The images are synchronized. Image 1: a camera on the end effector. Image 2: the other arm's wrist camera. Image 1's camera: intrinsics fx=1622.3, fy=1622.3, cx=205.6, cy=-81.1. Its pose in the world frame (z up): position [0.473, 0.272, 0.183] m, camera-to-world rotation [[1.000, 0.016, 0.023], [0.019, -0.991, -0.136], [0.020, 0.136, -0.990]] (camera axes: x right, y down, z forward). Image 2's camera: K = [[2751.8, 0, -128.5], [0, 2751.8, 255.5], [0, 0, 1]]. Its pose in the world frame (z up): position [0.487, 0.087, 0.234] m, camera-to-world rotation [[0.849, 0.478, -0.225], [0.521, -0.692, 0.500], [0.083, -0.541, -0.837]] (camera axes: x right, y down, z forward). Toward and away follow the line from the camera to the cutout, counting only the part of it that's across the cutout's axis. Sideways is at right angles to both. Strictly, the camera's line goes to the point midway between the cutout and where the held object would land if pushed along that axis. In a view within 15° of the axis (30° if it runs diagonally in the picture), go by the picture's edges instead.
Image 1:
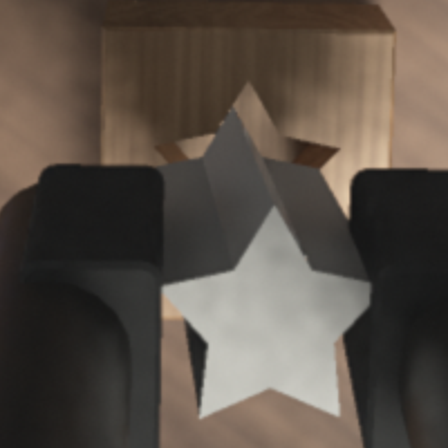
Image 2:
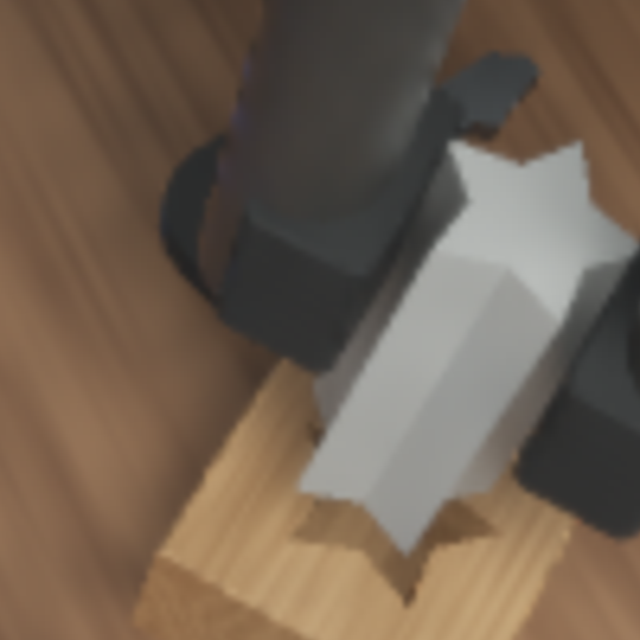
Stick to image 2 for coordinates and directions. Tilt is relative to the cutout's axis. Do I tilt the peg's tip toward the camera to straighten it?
No.

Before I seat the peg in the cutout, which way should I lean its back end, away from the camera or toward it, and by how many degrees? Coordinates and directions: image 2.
Toward the camera, by 3 degrees.

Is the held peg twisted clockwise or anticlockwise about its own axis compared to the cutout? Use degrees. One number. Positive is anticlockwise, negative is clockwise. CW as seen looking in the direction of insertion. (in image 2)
0

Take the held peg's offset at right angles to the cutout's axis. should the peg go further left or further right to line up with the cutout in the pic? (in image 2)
further right

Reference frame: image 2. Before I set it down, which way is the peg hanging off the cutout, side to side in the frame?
Left

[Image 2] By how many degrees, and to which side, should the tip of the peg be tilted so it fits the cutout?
3° to the right
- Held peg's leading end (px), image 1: [231, 197]
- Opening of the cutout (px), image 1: [246, 176]
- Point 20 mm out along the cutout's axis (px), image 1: [255, 239]
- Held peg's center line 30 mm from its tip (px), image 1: [261, 289]
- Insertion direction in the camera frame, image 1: [-0.02, -0.14, 0.99]
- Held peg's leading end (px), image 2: [387, 461]
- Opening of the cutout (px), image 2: [388, 504]
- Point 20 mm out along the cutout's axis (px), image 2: [444, 395]
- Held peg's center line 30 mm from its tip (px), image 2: [499, 278]
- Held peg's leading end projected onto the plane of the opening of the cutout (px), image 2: [369, 495]
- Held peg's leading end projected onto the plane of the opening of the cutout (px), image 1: [229, 178]

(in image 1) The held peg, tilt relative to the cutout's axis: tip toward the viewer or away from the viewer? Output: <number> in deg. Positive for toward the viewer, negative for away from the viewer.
-2

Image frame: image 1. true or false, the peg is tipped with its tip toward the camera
false
